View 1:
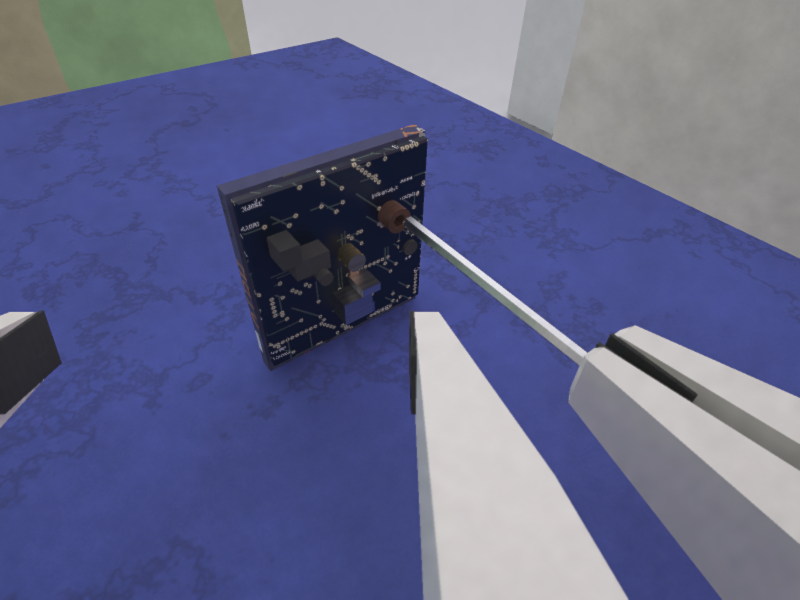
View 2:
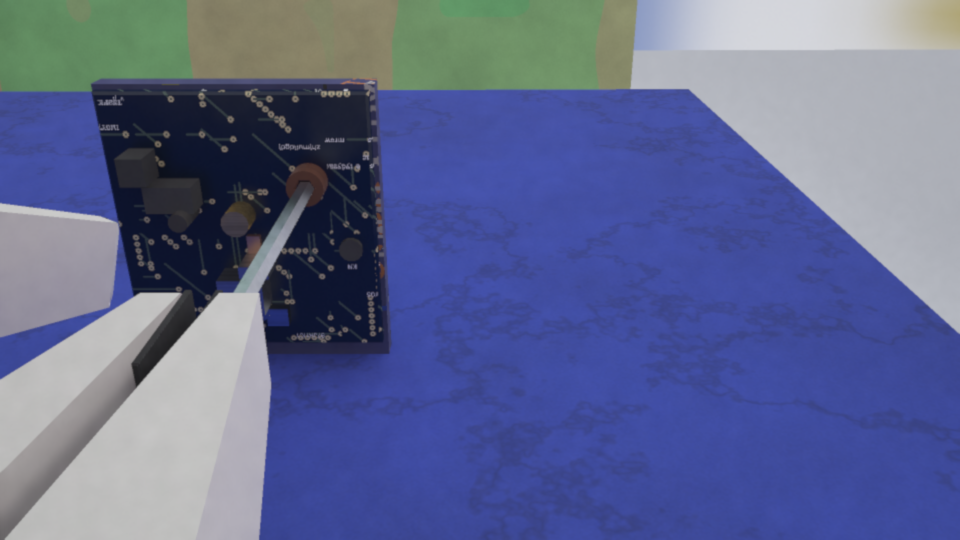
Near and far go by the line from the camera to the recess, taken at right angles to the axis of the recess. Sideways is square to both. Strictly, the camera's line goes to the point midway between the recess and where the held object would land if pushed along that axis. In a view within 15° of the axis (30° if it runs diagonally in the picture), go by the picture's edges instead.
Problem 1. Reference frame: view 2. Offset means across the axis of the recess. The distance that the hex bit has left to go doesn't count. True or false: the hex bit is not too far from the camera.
True
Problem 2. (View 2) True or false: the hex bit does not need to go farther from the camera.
False
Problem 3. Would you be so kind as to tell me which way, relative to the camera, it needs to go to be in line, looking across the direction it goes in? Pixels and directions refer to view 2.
Away from the camera
